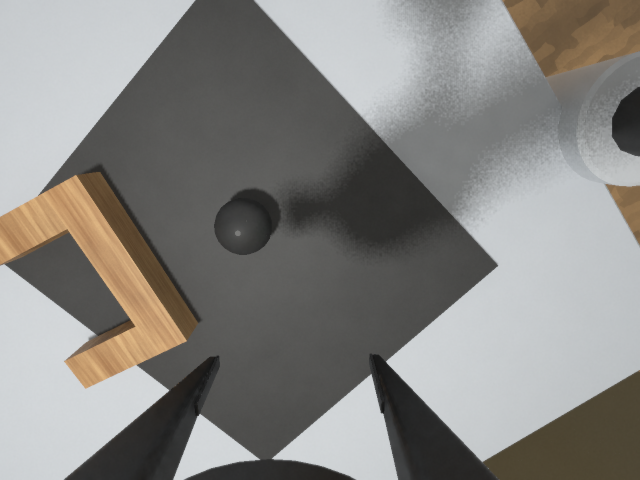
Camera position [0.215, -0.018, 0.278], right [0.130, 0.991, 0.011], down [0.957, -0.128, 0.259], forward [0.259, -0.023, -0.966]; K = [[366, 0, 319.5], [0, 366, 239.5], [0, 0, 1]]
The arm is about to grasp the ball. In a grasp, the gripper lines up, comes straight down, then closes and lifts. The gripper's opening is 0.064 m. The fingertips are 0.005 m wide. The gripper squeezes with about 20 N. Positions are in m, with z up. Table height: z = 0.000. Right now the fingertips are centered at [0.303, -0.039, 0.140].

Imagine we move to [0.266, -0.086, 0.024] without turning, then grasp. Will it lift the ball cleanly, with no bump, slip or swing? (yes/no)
yes

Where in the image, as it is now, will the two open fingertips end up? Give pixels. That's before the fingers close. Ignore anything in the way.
[186, 228] and [276, 227]

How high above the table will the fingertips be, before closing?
0.024 m
